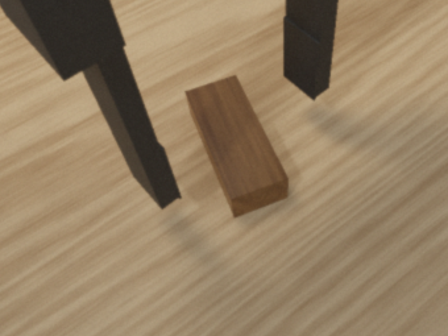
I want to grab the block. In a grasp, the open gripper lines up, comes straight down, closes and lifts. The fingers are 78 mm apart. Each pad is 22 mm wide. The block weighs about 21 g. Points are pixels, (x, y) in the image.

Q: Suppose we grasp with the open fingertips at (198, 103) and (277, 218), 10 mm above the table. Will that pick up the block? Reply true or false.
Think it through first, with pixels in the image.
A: Way in: a finger hits the block at (187, 97).
Answer: false
